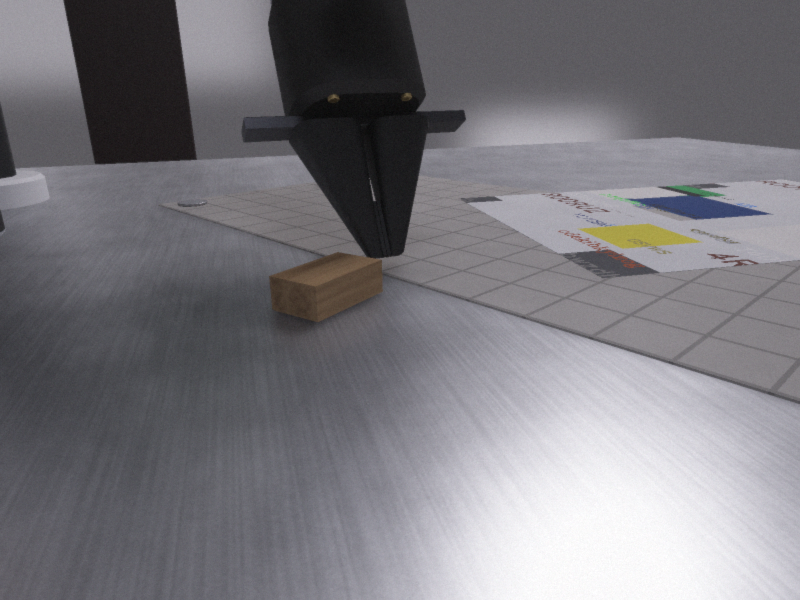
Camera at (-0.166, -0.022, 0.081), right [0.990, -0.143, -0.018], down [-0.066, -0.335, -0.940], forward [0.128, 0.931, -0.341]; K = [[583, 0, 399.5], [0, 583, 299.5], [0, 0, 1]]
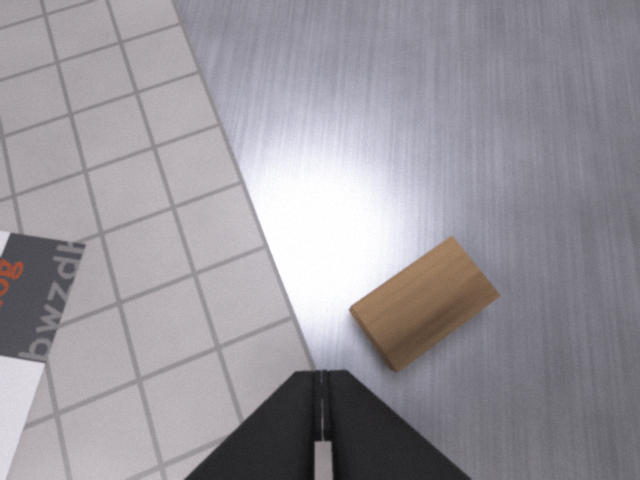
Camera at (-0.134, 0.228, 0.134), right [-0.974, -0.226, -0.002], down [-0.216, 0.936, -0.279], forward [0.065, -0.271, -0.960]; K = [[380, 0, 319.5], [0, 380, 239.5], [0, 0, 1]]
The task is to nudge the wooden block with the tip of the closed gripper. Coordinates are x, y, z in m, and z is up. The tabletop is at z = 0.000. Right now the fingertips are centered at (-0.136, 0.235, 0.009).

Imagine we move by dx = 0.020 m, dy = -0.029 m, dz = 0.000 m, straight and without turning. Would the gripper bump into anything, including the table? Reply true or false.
false

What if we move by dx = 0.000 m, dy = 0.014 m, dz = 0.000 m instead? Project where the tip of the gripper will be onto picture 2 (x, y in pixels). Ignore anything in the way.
(310, 422)

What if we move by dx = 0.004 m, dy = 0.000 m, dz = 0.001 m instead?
(308, 371)

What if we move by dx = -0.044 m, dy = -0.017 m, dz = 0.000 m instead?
(468, 354)
